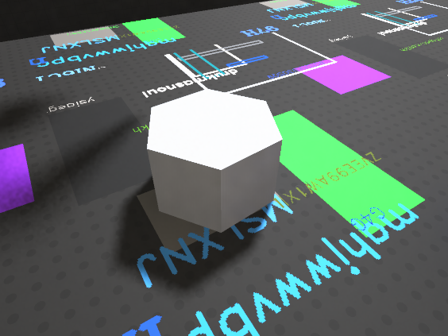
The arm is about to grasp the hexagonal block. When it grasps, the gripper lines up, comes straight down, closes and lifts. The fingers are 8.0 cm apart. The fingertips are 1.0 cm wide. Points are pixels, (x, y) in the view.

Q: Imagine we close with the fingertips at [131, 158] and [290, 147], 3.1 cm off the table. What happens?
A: It's held firmly, and lifts cleanly.
